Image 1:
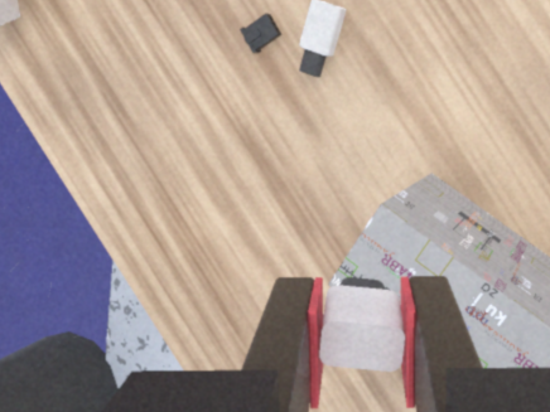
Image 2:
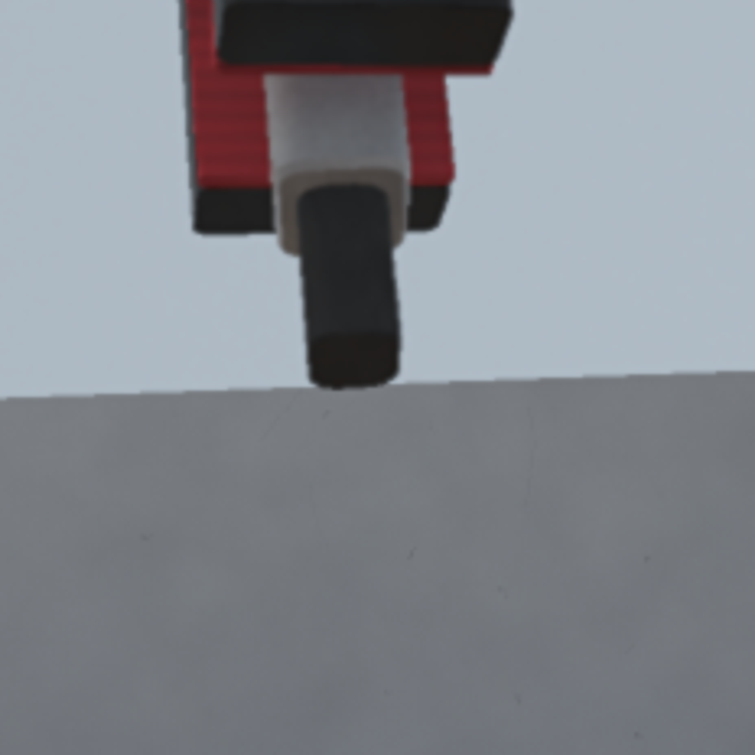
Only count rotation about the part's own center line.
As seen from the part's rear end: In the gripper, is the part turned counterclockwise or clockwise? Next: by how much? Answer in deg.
clockwise, 6°

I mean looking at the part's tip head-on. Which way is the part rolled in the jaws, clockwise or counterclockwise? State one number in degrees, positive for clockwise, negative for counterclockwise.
-6

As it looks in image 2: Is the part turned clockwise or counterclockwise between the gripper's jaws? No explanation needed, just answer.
counterclockwise

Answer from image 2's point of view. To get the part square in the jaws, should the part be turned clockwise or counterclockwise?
clockwise

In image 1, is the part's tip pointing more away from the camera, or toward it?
away
